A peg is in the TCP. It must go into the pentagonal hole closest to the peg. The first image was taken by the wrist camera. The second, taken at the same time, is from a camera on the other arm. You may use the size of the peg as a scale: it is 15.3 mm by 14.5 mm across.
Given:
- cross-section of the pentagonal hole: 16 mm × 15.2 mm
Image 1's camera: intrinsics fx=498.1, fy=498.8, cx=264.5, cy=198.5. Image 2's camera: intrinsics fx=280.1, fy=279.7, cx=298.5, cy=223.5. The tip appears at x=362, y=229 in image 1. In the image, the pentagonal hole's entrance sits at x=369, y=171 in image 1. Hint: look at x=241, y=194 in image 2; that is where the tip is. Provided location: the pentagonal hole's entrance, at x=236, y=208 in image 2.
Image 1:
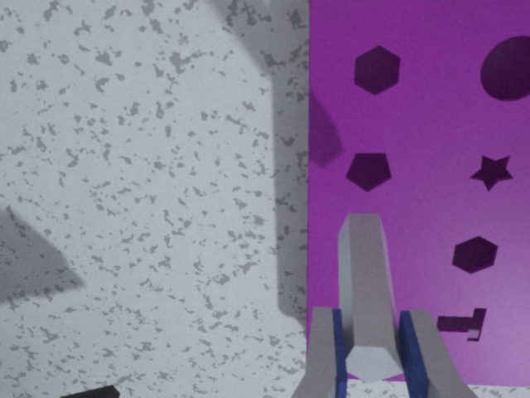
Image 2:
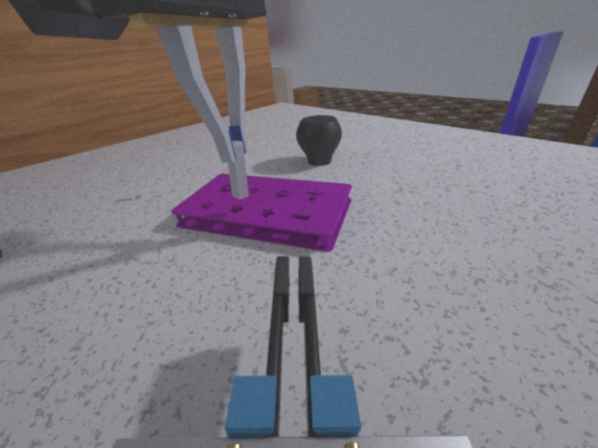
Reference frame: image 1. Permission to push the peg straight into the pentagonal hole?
Not yet. Tilt the peg's tail end 3 deg right and 6 deg towards the camera, pivoting on its tip. Shift the peg 6 mm right and 11 mm towards the camera. Then slide it straight in.
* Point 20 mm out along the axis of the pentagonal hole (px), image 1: x=375, y=200
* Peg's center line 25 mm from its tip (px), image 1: x=366, y=286
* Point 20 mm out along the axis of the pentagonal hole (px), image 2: x=232, y=191
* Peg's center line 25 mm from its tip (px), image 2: x=238, y=171
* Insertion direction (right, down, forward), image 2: [0.07, 0.83, 0.56]
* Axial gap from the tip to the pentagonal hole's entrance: 19 mm
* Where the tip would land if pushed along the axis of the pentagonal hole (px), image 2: x=244, y=211
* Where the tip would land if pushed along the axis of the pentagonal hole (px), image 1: x=357, y=199

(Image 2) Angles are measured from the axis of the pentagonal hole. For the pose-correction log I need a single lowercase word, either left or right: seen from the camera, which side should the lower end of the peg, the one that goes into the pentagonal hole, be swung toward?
right

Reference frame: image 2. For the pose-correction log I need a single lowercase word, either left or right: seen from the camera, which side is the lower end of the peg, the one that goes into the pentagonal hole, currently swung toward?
left
